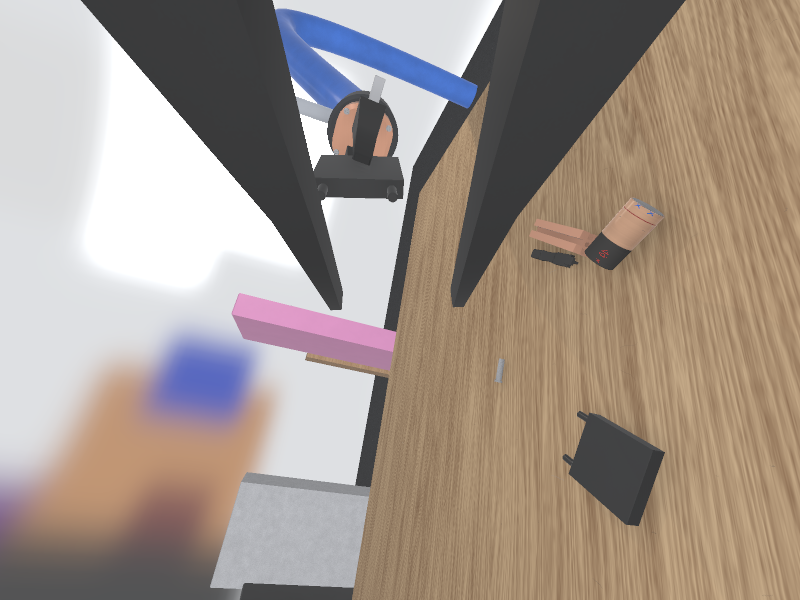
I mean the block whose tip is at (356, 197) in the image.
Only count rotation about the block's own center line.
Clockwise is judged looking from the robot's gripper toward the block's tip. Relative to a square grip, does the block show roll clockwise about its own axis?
Yes
